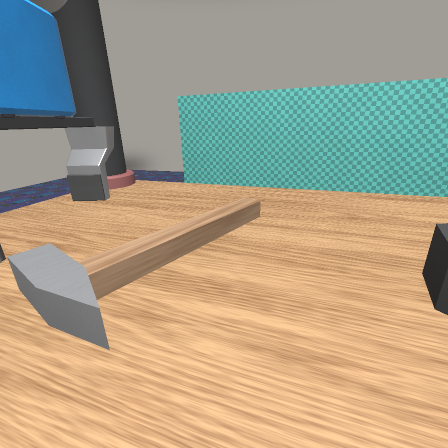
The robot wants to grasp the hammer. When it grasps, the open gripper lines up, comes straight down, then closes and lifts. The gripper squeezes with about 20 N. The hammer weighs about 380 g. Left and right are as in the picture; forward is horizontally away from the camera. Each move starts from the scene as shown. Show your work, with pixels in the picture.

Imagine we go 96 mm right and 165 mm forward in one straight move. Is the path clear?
Path of the gripper's tip: [48, 222] to [223, 168]
Height above the table: 49 mm to 49 mm
Nothing is in the way.
Answer: Yes

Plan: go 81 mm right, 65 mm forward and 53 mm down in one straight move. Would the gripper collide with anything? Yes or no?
Path of the gripper's tip: [48, 222] to [208, 251]
Height above the table: 49 mm to -4 mm
After 69 mm, a finger hits the hammer at [184, 221].
Answer: Yes

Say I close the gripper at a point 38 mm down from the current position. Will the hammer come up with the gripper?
Open fingertips: [9, 333] and [99, 249]
Their height above the table: 11 mm
Way in: clear.
The fingers overlap it by 13 mm from their tips.
Width at the pads: 51 mm
Once gripped, the pads press on it about 30° from head-on.
Weight: about 380 g
Center of mass: [79, 277], 8 mm horizontally from the middle of where it's gripped
The pads can hold that.
Answer: Yes.

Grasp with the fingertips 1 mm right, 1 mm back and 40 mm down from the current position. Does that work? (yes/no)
Open fingertips: [11, 339] and [100, 253]
Their height above the table: 9 mm
Way in: clear.
The fingers overlap it by 15 mm from their tips.
Width at the pads: 52 mm
Once gripped, the pads press on it about 30° from head-on.
Weight: about 380 g
Center of mass: [79, 277], 8 mm horizontally from the middle of where it's gripped
The pads can hold that.
Answer: yes

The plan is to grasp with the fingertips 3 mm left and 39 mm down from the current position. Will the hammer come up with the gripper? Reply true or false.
Open fingertips: [4, 336] and [96, 251]
Their height above the table: 10 mm
Way in: clear.
The fingers overlap it by 14 mm from their tips.
Width at the pads: 46 mm
Once gripped, the pads press on it about 30° from head-on.
Weight: about 380 g
Center of mass: [79, 277], 9 mm horizontally from the middle of where it's gripped
The pads can hold that.
Answer: true
